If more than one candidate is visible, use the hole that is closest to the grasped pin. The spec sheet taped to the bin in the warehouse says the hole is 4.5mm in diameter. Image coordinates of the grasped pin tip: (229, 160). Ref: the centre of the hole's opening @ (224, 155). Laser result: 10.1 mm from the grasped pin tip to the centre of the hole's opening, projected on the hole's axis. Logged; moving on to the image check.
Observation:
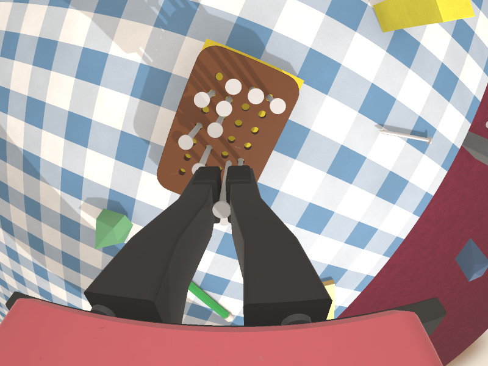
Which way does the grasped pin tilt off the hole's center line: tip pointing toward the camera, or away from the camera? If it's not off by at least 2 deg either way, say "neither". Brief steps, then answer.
If it were straight, the grasped pin would be seen about 20° from end-on
It's seen about 20° from end-on
Its rear end leans 20 - 20 = 0°
So: neither
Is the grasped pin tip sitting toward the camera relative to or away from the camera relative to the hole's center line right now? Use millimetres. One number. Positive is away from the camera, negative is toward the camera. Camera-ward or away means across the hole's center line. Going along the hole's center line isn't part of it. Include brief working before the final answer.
Tip at (229, 160), hole at (224, 155)
Gap along the axis ≈ 10.1 mm
Pushed straight in, it lands at (230, 154)
Its miss has a component of 1.2 px toward the camera
Scale that way ≈ 1.6 px/mm
Offset = 1.2 / 1.6 = 0.7 mm
So: -0.7
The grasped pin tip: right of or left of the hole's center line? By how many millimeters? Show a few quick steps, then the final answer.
Tip at (229, 160), hole at (224, 155)
Gap along the axis ≈ 10.1 mm
Pushed straight in, it lands at (230, 154)
Its miss has a component of 5.2 px right
Scale that way ≈ 1.69 px/mm
Offset = 5.2 / 1.69 = 3.1 mm
So: 3.1 mm right
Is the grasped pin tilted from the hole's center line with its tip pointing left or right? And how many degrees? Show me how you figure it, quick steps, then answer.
Tip at (229, 160)
50 mm back along its center line: (222, 206)
If it were straight, that would be at (222, 204)
The difference has a component of 0.3 px right
At about 2.65 px/mm, that's 0.3 / 2.65 = 0.1 mm
Its rear end leans asin(0.1 / 50) = 0° that way
So: 0 deg
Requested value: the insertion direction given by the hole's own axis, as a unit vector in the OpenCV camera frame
[0.00, -0.41, 0.91]
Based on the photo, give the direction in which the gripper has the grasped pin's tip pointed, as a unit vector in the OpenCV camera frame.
[0.00, -0.42, 0.91]
